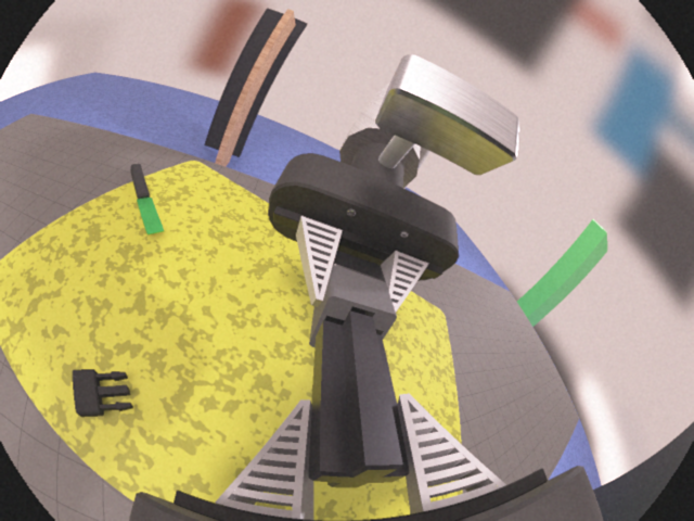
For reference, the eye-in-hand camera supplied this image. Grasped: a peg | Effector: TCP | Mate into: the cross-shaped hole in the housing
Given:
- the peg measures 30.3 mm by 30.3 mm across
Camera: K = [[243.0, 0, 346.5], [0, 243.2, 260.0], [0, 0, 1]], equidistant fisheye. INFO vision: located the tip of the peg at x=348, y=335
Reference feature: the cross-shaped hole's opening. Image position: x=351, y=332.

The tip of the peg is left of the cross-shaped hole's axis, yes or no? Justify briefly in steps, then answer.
Tip at x=348, y=335, cross-shaped hole at x=351, y=332
Gap along the axis ≈ 2.8 mm
Pushed straight in, it lands at x=348, y=331
Its miss has a component of 2.8 px left
Scale that way ≈ 1.99 px/mm
Offset = 2.8 / 1.99 = 1.4 mm
So: Yes
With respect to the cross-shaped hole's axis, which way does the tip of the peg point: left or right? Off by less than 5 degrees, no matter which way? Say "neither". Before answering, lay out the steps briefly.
Tip at x=348, y=335
50 mm back along its center line: x=356, y=428
If it were straight, that would be at x=353, y=428
The difference has a component of 2.9 px right
At about 2.86 px/mm, that's 2.9 / 2.86 = 1.0 mm
Its rear end leans asin(1.0 / 50) = 1° that way, so its tip points left
So: neither
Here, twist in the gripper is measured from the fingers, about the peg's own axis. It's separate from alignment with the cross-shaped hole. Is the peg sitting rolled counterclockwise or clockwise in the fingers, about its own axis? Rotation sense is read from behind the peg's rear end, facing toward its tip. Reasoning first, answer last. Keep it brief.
Across its tip, its midline runs from x=321, y=327 to x=374, y=341
Square in the fingers, that would run from x=320, y=336 to x=377, y=332
So it's rolled about 25° clockwise
So: Clockwise
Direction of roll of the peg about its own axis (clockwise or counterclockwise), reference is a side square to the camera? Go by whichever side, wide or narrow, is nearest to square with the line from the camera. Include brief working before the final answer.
Across its tip, its midline runs from x=321, y=327 to x=374, y=341
Square to the camera, that would run from x=320, y=336 to x=377, y=332
So it's rolled about 26° clockwise
So: Clockwise
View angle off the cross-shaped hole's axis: 43 degrees
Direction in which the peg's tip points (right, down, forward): [-0.05, -0.44, 0.90]
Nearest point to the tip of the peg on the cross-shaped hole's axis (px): x=351, y=335
